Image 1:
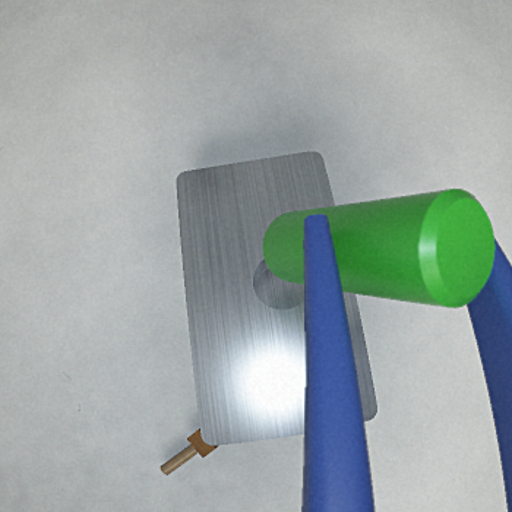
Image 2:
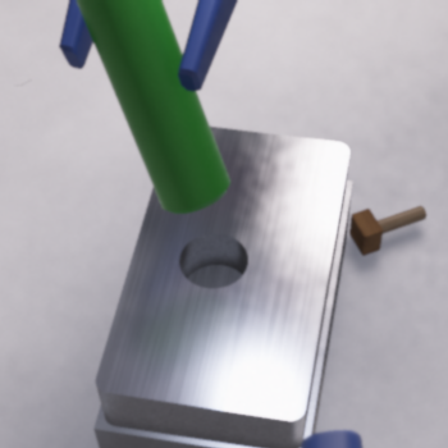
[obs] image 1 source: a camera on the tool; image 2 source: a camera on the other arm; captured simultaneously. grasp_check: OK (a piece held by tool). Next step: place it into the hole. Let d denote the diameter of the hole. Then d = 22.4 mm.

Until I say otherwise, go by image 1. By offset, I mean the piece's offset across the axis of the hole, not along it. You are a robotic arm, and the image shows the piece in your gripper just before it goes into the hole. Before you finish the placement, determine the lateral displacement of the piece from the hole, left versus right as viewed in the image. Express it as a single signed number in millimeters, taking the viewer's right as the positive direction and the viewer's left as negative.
+3 mm
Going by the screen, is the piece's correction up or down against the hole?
The correction is down on the screen.
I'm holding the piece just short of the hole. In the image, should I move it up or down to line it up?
down
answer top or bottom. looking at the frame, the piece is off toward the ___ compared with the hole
top
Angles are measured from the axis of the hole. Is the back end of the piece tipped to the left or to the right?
right
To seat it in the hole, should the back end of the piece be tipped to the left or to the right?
left
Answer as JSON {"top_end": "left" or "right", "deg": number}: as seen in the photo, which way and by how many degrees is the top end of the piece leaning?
{"top_end": "right", "deg": 26}
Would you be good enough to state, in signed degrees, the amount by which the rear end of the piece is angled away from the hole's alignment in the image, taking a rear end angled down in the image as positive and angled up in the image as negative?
+18°
